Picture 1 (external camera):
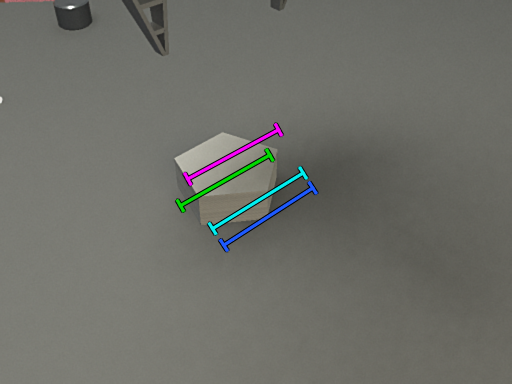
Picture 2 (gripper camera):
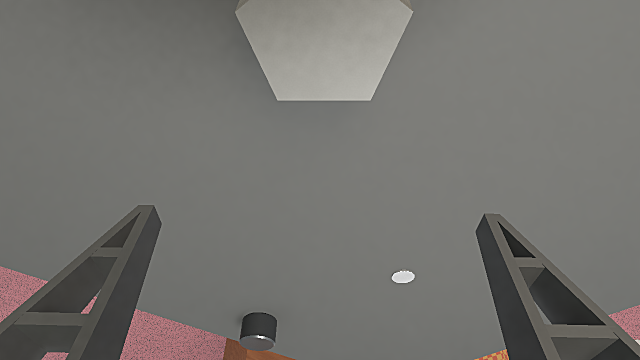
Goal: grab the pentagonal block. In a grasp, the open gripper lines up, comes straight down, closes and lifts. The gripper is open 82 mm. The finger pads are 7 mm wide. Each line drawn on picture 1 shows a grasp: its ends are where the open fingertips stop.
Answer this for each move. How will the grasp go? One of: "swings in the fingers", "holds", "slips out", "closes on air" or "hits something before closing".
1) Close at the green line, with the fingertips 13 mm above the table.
holds
